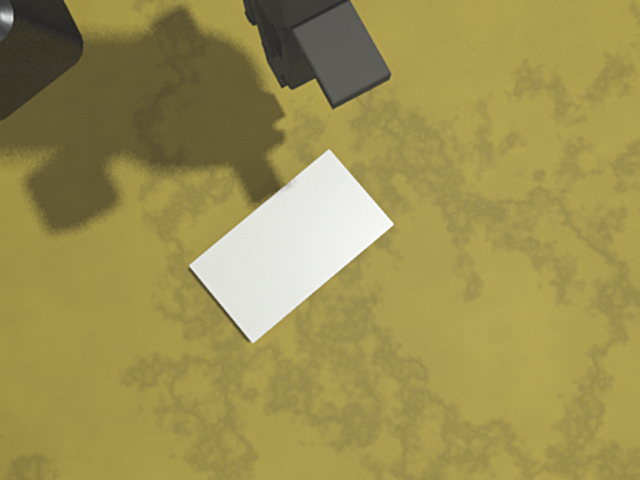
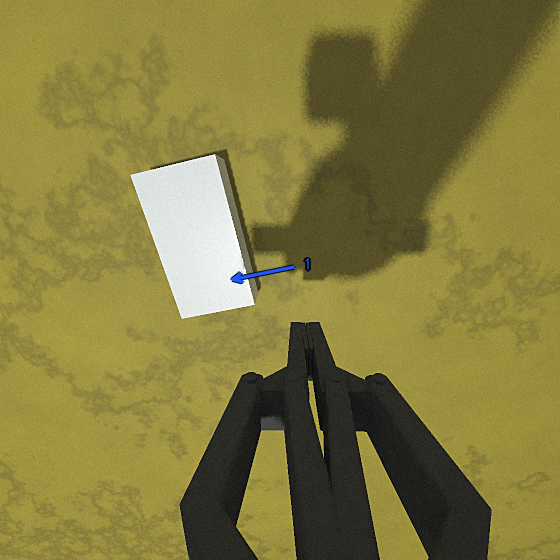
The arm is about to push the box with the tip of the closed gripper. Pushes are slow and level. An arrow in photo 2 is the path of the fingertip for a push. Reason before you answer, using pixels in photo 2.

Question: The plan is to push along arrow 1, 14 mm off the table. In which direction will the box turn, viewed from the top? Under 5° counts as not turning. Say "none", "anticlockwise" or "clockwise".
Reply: Center of mass: (202, 241)
Path: (293, 267) to (233, 279)
Looking along the push, its line passes 32 mm left of the center of mass.
Pushing on the left turns it clockwise.
Answer: clockwise
